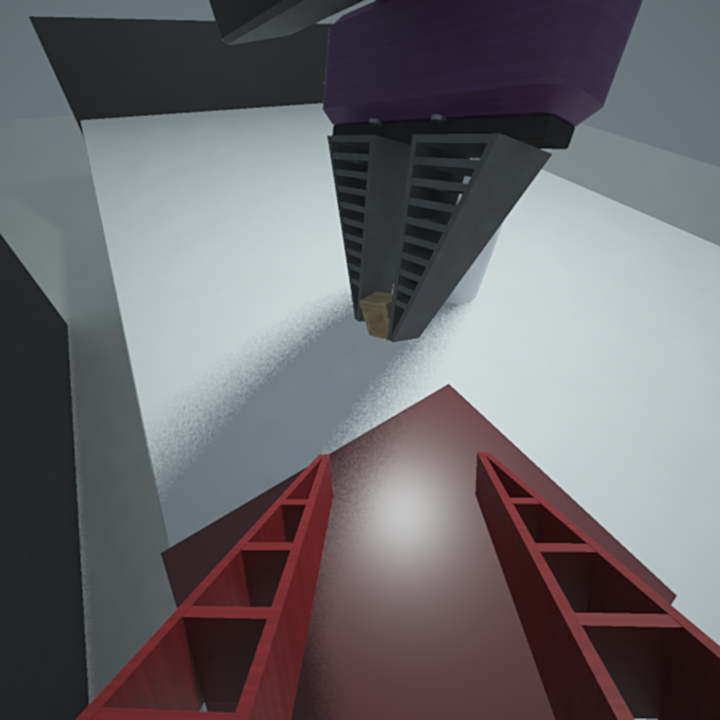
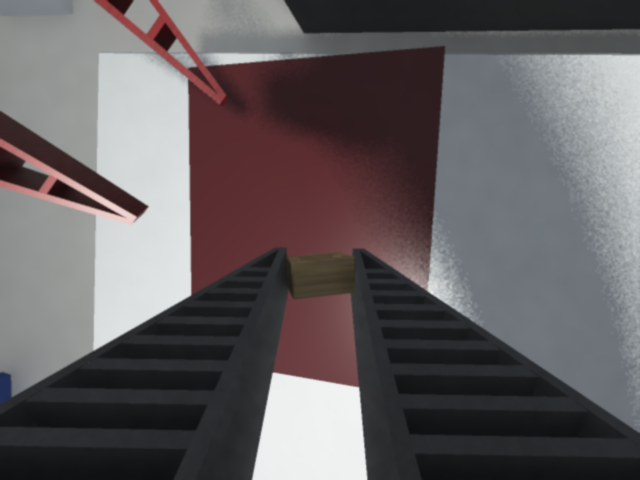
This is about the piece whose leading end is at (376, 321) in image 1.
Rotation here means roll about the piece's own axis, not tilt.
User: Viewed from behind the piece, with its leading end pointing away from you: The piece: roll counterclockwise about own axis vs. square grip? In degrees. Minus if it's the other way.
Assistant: -12.5

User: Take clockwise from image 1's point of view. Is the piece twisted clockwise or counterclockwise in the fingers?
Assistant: Counterclockwise

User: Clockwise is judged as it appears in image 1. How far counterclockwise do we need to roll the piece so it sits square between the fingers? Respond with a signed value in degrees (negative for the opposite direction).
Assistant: -12.5

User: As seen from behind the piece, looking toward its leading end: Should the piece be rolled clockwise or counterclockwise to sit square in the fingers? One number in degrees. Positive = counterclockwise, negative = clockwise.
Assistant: 12.5
